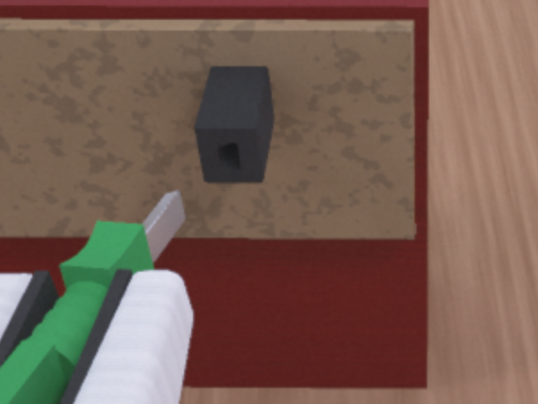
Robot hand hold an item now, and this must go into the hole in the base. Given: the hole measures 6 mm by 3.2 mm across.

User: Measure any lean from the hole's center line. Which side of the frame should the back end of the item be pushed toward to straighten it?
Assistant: Right
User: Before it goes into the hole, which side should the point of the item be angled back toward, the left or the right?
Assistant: It should be angled back toward the left.
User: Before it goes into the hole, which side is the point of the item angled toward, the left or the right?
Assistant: It's angled toward the right.
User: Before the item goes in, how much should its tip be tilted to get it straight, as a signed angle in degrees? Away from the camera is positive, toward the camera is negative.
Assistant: -6°
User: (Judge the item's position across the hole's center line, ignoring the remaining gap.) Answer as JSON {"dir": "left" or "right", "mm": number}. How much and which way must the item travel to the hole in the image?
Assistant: {"dir": "right", "mm": 6.3}
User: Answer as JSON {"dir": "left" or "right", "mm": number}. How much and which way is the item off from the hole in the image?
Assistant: {"dir": "left", "mm": 6.3}
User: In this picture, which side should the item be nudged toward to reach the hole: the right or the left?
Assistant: It should be nudged toward the right.
